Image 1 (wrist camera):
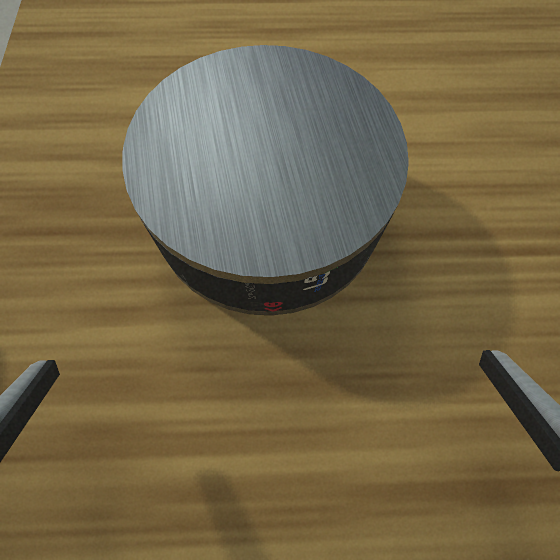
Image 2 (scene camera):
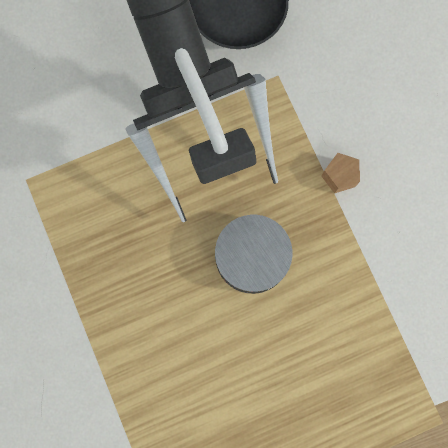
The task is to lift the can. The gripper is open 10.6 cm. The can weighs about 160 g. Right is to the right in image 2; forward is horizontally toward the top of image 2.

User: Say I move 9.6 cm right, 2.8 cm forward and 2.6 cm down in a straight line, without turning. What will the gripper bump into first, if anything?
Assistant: The pentagonal wooden block
